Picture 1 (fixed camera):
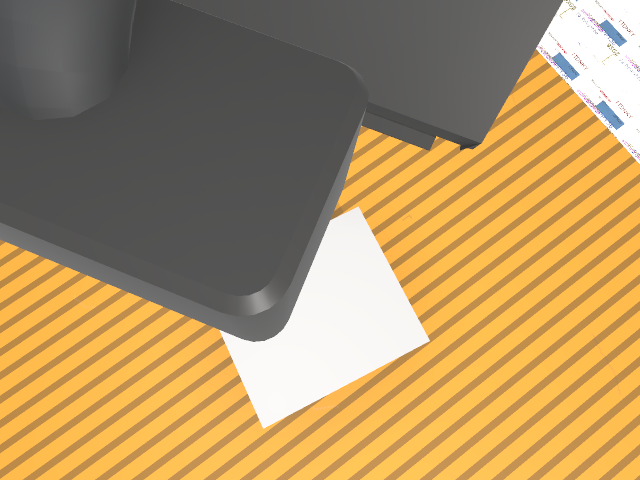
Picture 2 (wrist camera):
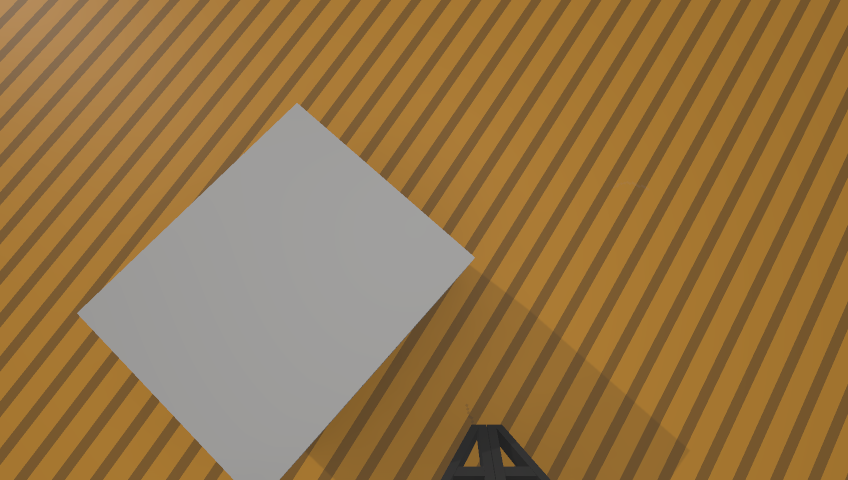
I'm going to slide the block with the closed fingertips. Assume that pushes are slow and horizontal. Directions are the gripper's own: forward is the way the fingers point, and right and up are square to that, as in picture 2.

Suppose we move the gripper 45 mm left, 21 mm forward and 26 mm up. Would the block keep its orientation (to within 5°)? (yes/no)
yes

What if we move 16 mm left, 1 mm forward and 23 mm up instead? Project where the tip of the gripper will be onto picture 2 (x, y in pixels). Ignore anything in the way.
[427, 364]
